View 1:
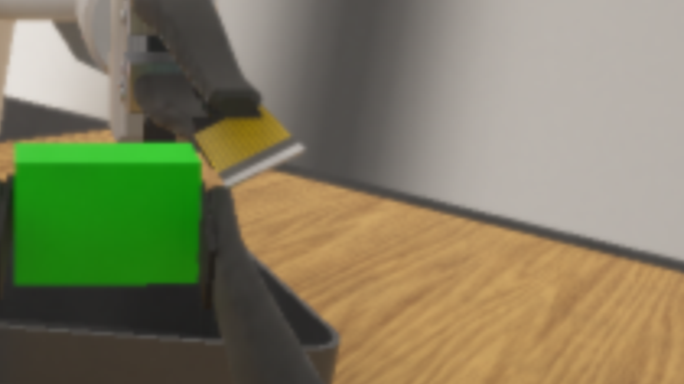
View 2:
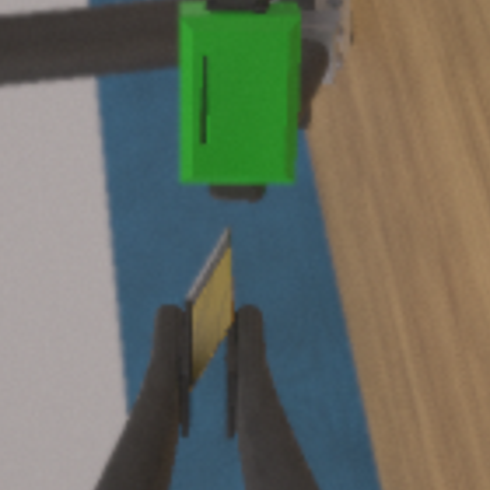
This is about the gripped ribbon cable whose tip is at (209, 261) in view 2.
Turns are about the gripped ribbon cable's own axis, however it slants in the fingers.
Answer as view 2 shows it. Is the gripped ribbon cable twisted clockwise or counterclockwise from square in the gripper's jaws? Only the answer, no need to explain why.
Clockwise
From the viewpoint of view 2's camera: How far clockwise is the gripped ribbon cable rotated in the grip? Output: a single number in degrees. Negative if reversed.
28
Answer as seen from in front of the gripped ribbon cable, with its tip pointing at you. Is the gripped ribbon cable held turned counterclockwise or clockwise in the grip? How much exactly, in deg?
Counterclockwise, 28°
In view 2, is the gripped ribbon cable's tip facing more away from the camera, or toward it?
Away
